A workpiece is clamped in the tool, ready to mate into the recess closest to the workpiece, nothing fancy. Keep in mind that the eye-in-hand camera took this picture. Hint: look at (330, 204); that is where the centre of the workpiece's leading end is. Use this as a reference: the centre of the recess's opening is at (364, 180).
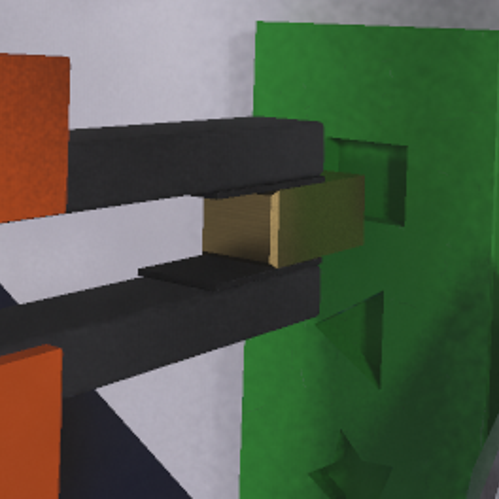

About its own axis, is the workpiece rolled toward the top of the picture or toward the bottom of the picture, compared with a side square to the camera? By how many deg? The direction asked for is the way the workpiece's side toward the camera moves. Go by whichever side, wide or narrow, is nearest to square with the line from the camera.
Down, 15°

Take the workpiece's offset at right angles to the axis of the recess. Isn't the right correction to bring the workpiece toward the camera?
Yes

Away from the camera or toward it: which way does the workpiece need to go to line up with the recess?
toward

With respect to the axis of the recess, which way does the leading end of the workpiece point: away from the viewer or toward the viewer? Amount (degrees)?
0°
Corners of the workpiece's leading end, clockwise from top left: (299, 171), (363, 179), (362, 238), (298, 228)
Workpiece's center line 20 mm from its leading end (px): (254, 220)
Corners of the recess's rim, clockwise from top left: (326, 136), (407, 145), (404, 227), (323, 213)
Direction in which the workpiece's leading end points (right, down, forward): [0.54, 0.00, 0.84]
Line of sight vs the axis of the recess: 37°
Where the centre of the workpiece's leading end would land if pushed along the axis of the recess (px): (345, 201)
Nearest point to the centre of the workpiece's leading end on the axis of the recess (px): (349, 183)
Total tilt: 1°
